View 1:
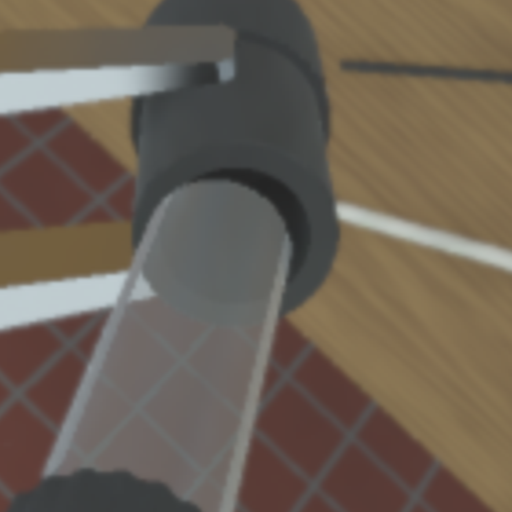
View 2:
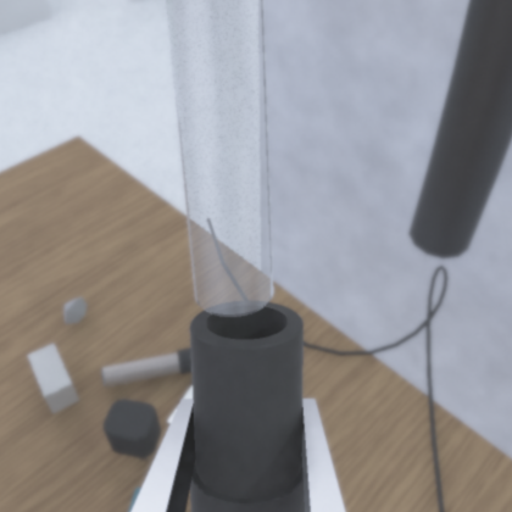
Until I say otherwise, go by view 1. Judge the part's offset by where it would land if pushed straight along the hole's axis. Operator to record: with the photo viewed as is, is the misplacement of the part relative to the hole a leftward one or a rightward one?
Leftward

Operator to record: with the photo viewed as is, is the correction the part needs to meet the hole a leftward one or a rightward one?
Rightward

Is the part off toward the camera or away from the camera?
toward the camera

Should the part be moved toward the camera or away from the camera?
away from the camera

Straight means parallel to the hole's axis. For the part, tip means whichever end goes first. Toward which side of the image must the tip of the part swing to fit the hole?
Left

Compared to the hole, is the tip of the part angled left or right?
Right.
